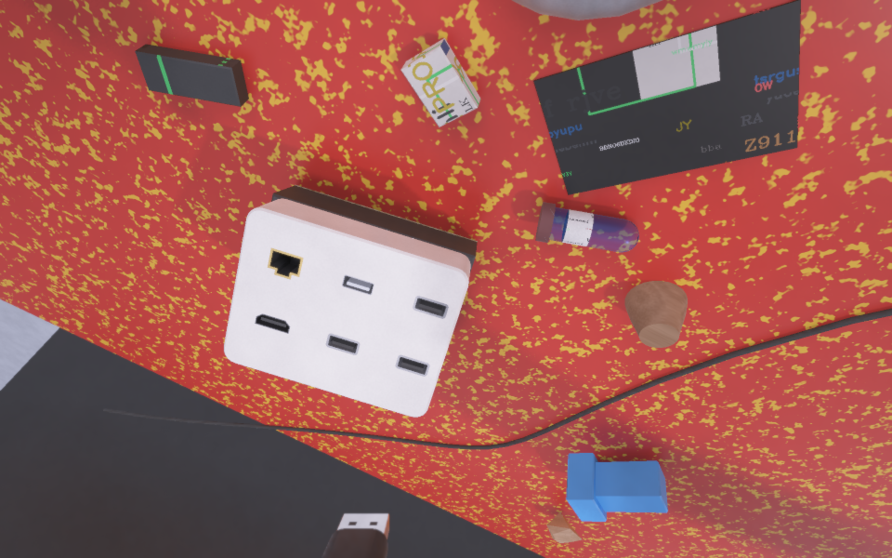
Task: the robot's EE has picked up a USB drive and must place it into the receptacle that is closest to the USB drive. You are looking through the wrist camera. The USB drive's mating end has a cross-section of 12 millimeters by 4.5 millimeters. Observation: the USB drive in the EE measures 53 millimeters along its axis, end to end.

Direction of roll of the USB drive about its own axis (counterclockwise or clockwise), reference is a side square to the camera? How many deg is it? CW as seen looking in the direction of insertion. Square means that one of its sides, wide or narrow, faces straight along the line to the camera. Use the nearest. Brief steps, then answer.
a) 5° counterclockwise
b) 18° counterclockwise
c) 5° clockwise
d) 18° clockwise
Across its tip, its midline runs from (343, 521) to (389, 521)
Square to the camera, that would run from (344, 514) to (388, 529)
So it's rolled about 18° counterclockwise
Final answer: b
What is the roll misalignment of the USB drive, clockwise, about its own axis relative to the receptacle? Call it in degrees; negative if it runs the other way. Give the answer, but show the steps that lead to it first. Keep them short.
Across its tip, its midline runs from (343, 521) to (389, 521)
Matched to the receptacle, that would run from (344, 515) to (388, 528)
So it's rolled about 17° counterclockwise
Final answer: -17
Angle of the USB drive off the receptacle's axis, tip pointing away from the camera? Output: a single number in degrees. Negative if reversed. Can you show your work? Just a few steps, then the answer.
Tip at (366, 521)
10 mm back along its center line: (360, 541)
If it were straight, that would be at (357, 552)
The difference has a component of 9.8 px closer to the camera
At about 3.23 px/mm, that's 9.8 / 3.23 = 3.0 mm
Its back end leans asin(3.0 / 10) = 17° that way, so its tip points farther from the camera
Final answer: 17
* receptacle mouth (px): (412, 365)
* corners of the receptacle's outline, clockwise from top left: (400, 356), (427, 365), (424, 374), (397, 366)
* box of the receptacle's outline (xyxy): [397, 356, 427, 374]
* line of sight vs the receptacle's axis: 28°
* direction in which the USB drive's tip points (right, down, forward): [0.00, 0.00, 1.00]
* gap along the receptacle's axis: 90.5 mm
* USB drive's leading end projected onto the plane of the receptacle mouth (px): (414, 364)
